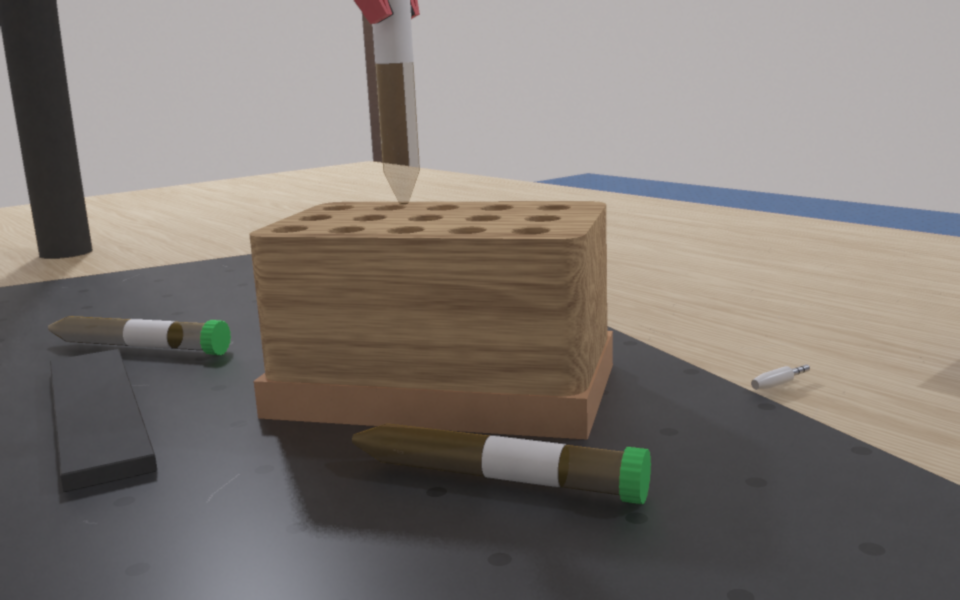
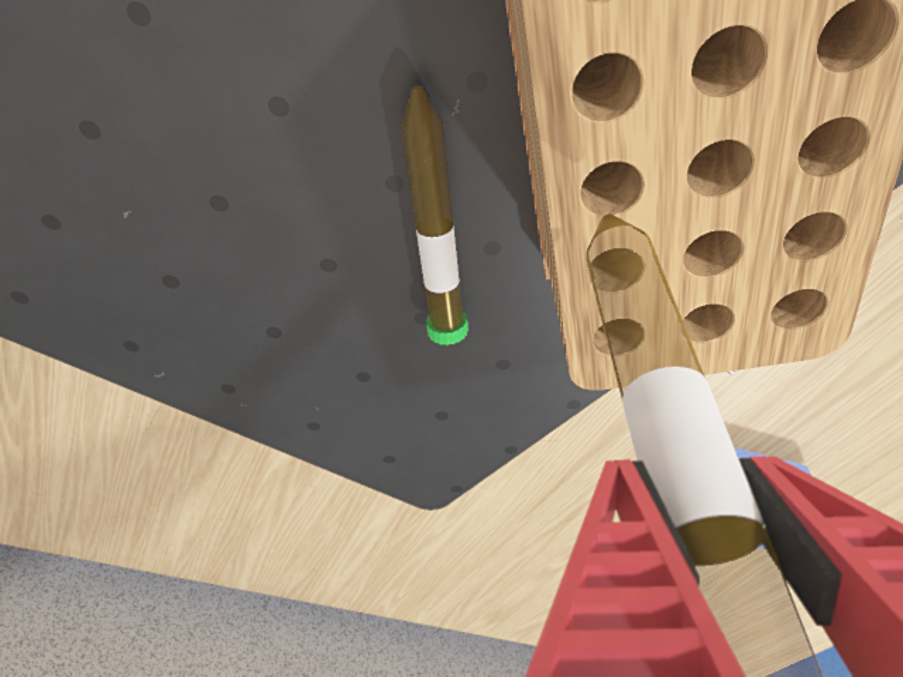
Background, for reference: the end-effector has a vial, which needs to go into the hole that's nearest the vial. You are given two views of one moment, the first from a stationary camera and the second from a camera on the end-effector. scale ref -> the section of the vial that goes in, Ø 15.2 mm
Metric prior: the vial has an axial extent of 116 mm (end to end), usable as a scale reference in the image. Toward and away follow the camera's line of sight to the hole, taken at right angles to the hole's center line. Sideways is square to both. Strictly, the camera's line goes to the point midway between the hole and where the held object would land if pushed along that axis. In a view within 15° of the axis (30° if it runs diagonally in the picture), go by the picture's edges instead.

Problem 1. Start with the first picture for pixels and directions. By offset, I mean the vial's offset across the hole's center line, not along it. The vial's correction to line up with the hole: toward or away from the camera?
Away

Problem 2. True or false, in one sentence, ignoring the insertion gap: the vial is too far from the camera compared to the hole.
False, it is not too far from the camera.
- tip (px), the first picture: [403, 203]
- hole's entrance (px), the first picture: [405, 229]
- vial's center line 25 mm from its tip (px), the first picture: [399, 143]
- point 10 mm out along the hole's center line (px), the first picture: [404, 206]
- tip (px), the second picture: [608, 220]
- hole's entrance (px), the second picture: [611, 190]
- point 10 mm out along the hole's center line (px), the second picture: [619, 211]
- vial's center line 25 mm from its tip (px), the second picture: [628, 284]
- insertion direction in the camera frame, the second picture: [-0.01, -0.68, 0.73]
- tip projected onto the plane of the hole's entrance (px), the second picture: [599, 195]
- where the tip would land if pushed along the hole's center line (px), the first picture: [405, 231]

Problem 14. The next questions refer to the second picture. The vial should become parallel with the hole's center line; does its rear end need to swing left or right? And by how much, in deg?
0.6° right

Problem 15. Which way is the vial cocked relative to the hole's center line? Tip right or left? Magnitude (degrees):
0.6° right
